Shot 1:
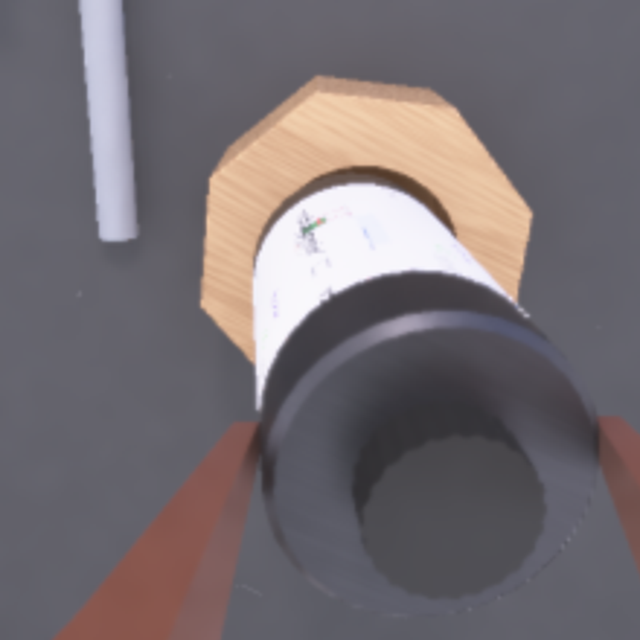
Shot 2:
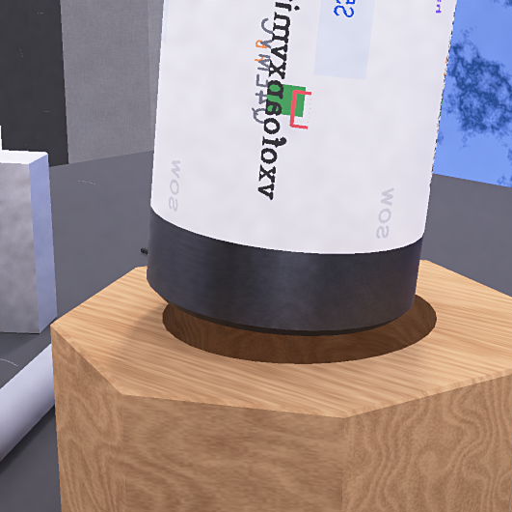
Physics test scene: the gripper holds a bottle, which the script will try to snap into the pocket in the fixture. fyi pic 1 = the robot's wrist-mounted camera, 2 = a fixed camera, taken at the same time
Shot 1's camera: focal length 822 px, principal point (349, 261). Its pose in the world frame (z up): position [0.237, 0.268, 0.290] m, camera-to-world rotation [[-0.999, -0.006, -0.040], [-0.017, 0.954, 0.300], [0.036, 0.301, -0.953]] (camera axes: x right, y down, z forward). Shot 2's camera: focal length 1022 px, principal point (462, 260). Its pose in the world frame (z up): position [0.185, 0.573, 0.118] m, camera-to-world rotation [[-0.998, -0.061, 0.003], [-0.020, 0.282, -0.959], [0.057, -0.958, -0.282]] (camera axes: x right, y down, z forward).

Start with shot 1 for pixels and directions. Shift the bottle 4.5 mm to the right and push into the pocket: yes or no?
No. Swing the bottle's back end 5.1° to the left, pivoting on its leading end. Then make that move, and guide it straight in.
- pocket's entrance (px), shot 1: (362, 261)
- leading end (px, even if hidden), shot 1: (349, 267)
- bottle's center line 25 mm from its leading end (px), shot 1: (360, 293)
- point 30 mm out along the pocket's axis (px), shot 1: (368, 292)
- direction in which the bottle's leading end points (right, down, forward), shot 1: [-0.12, -0.29, 0.95]
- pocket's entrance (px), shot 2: (302, 312)
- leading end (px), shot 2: (282, 290)
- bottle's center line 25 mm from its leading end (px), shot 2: (293, 185)
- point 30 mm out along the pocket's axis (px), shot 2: (304, 186)
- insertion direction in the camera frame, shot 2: [-0.06, 0.96, 0.28]
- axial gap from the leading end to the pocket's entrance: 5.2 mm
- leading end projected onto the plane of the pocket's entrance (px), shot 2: (282, 311)
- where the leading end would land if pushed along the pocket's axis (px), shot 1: (348, 262)
